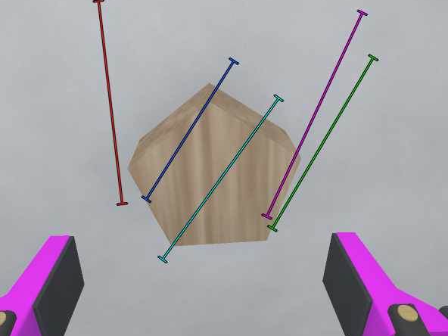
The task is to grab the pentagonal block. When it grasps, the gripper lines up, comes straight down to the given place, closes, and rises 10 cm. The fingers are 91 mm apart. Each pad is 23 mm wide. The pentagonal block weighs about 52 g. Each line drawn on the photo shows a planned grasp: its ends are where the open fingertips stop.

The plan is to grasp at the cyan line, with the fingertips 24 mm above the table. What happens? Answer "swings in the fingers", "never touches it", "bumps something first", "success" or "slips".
success
